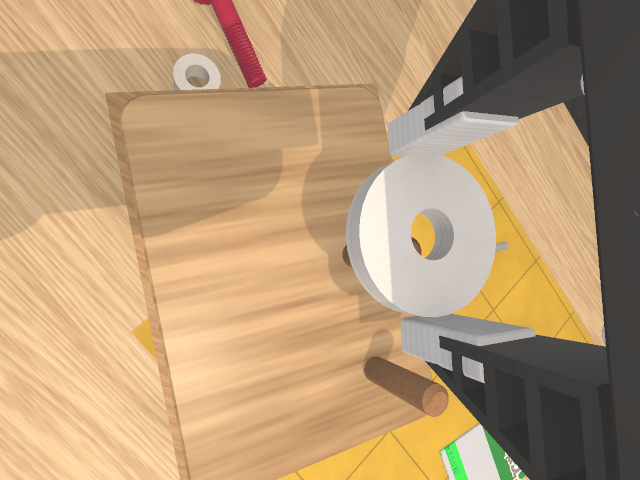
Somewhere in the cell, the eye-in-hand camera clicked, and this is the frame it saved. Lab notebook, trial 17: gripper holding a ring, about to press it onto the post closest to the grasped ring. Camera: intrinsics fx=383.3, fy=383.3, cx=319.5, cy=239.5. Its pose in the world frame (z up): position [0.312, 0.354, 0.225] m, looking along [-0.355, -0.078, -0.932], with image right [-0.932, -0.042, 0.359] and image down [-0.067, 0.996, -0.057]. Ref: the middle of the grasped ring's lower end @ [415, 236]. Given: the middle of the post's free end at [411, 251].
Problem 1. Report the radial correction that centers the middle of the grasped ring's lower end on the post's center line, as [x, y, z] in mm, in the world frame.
[-2.2, 4.6, 0.0]
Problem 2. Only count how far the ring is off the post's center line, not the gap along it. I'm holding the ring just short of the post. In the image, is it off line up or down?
up
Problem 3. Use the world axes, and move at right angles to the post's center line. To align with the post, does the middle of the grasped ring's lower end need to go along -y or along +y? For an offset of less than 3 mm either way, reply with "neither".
+y
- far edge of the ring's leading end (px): [474, 231]
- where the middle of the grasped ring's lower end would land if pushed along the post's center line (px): [406, 237]
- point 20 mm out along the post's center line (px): [453, 249]
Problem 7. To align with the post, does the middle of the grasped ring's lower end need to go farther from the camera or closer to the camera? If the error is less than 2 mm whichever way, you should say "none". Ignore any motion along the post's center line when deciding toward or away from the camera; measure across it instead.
none
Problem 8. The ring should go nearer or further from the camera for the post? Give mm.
Further, 2 mm.
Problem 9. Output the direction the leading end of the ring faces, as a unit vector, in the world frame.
[0.00, 0.00, -1.00]
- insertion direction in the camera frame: [-0.36, 0.06, 0.93]
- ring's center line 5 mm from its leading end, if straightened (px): [424, 235]
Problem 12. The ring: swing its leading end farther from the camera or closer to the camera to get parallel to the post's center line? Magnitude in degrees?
0°
